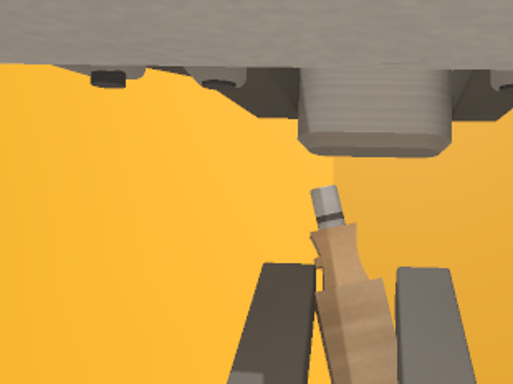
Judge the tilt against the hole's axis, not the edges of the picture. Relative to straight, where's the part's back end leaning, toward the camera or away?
It's leaning toward the camera.

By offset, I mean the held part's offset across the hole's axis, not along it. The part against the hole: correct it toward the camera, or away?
away

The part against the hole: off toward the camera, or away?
toward the camera

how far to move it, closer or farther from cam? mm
farther, 2.1 mm

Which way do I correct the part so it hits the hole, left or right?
right

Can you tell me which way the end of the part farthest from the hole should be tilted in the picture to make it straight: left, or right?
Left
